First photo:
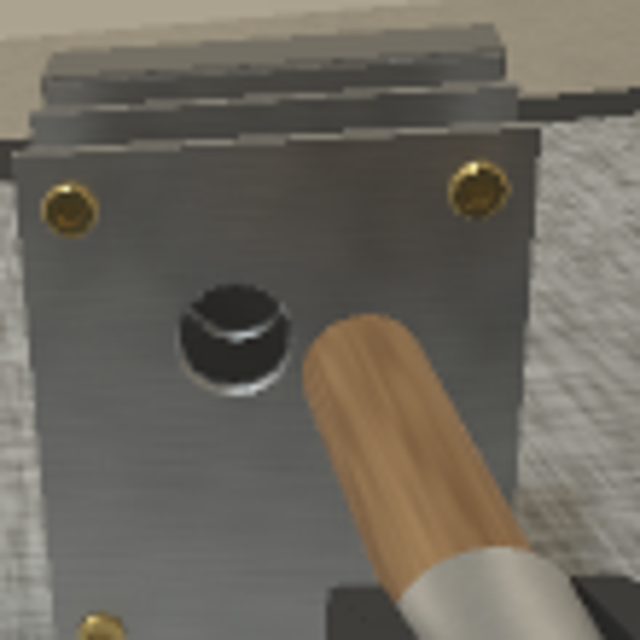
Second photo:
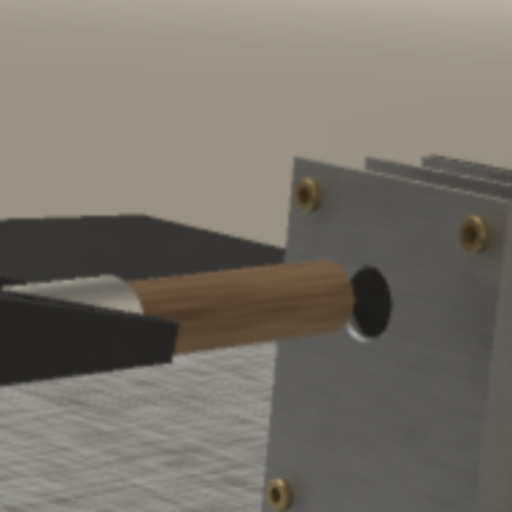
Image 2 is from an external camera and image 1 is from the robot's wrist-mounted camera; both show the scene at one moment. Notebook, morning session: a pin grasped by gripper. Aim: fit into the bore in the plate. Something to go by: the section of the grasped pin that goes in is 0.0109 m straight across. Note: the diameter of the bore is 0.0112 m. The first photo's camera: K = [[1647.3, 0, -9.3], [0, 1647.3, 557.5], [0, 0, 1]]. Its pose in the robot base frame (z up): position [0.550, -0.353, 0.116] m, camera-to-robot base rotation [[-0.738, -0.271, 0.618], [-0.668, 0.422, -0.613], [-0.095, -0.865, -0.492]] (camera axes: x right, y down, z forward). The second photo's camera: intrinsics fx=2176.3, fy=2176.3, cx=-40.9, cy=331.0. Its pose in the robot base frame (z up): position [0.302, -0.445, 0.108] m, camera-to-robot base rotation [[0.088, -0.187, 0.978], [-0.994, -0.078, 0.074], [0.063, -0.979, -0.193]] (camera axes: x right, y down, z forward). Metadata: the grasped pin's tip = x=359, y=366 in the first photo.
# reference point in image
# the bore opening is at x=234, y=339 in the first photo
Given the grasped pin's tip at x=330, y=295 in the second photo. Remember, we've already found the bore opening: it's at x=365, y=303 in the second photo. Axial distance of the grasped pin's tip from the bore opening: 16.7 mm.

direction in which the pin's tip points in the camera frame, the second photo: [0.80, -0.10, 0.60]
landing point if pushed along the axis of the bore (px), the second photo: x=417, y=292
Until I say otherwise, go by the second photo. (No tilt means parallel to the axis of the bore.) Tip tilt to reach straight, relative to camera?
8° toward the camera.
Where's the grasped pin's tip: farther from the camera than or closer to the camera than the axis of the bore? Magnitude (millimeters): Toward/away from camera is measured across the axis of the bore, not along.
closer, 12 mm
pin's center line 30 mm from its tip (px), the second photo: x=181, y=315
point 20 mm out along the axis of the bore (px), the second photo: x=262, y=307
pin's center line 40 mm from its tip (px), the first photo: x=471, y=606
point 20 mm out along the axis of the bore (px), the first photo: x=231, y=424
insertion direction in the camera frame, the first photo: [0.14, -0.50, 0.85]
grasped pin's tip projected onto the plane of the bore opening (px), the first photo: x=350, y=299
